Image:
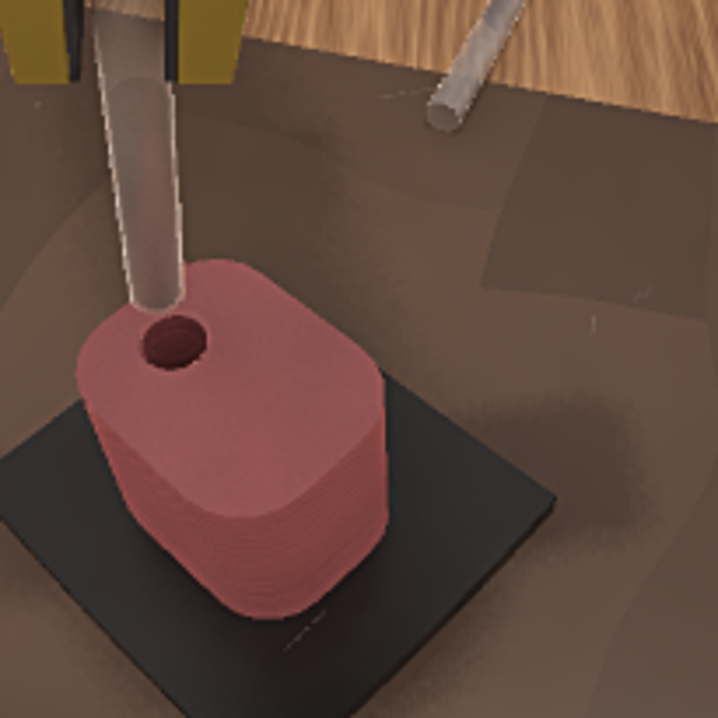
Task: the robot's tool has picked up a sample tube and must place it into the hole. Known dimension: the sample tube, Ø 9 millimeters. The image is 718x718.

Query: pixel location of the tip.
[157, 294]

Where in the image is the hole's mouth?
[173, 339]

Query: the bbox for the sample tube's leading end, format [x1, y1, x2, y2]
[131, 273, 182, 315]

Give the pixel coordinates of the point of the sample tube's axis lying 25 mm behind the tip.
[148, 205]

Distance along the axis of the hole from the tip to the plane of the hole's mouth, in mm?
8.5 mm

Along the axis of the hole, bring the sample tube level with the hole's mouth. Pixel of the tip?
[165, 324]

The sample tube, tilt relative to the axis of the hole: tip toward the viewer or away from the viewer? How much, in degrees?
9° away

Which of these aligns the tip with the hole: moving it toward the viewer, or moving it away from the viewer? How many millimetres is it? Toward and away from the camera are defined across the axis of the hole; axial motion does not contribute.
3.3 mm toward

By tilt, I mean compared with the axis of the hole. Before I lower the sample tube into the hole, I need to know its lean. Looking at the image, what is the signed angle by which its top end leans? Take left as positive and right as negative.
-5°

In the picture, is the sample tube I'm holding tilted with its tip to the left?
Yes

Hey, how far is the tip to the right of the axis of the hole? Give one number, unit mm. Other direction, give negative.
-0.6

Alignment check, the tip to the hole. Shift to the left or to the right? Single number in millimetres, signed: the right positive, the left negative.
0.6
